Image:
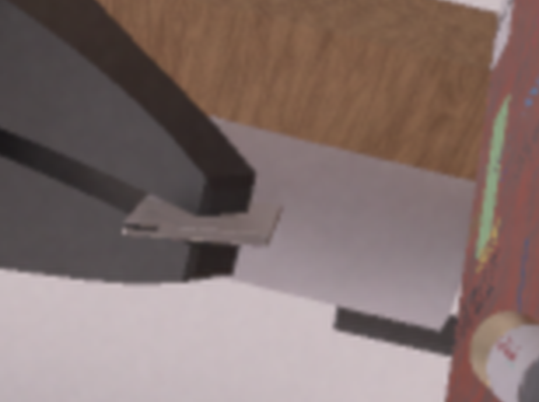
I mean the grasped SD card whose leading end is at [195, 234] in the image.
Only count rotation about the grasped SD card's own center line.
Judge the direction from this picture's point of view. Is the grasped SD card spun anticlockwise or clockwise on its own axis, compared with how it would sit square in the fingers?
anticlockwise

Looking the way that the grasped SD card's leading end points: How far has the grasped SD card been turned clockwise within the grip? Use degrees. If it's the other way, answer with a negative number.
9
